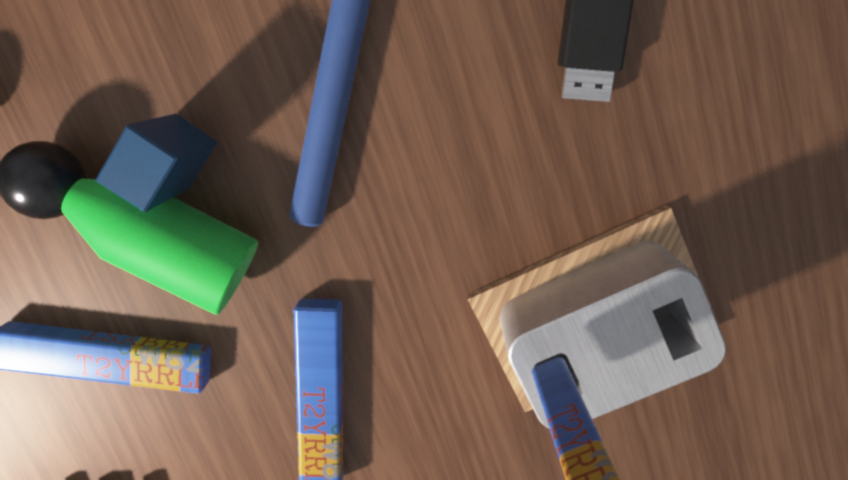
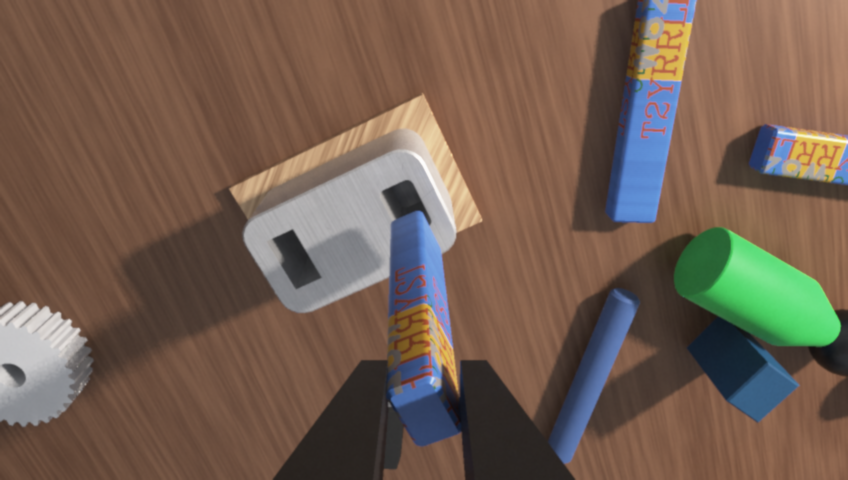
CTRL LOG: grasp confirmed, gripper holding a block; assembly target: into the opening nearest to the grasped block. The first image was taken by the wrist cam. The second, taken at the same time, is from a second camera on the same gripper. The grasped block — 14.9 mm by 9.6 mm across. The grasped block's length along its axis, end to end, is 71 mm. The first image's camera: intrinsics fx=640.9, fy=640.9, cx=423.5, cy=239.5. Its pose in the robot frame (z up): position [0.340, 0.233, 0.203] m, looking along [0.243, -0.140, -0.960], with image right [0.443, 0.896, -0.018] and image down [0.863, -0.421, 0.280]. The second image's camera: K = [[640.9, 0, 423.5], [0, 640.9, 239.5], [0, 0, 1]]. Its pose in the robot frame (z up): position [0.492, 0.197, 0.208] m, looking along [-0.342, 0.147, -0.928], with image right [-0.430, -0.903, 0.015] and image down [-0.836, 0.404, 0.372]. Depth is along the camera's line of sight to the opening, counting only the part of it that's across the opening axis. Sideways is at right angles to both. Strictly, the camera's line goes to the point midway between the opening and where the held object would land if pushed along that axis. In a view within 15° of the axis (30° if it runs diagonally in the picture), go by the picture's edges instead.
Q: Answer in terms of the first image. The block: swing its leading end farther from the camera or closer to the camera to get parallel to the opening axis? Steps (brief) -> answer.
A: If it were straight, the block would be seen about 31° from end-on
It's seen about 25° from end-on
Its tail end leans 31 - 25 = 6° closer to the camera, so its leading end points farther from the camera
Answer: Closer

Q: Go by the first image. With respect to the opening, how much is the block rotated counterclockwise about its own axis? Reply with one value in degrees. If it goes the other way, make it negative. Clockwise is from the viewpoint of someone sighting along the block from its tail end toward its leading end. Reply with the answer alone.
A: -1

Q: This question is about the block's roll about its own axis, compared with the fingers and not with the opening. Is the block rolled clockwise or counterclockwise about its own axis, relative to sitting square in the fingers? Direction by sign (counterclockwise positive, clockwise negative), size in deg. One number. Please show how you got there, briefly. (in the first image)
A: Across its leading end, its midline runs from (542, 389) to (569, 378)
Square in the fingers, that would run from (541, 384) to (570, 384)
So it's rolled about 24° counterclockwise
Answer: 24

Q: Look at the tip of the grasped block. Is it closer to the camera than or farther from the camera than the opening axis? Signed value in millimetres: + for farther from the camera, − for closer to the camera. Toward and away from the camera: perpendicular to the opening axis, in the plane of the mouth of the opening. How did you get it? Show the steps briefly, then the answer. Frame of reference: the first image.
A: The first image: leading end at (555, 384), opening at (558, 380)
The second image: leading end at (415, 236), opening at (405, 208)
Let g be the gap along the axis, d the offset away from the first image's camera, and s the offset to the right in the first image
s ≈ -1.1 mm
In the first image it looks 0.9 mm out along the axis: 0.5 g + 0.86 d = 0.9
In the second image it looks 7.6 mm out along the axis: 0.33 g - 0.87 d + 0.37 s = 7.6
Solving: g = 10.7 mm, d = -5.2 mm
Answer: -5.2

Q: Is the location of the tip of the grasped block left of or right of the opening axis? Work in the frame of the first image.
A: Left

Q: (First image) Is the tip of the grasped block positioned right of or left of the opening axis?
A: Left
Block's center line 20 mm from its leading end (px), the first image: (569, 417)
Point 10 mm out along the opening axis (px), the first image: (565, 397)
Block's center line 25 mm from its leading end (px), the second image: (418, 283)
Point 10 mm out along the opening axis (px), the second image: (405, 220)
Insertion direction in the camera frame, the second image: [-0.02, -0.37, 0.93]
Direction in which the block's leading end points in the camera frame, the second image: [-0.03, -0.46, 0.89]
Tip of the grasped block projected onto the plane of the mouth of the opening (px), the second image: (415, 223)
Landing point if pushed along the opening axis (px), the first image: (549, 366)

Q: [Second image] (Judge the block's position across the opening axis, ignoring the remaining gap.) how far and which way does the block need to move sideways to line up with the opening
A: 2.9 mm left

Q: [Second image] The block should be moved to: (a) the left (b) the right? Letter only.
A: a
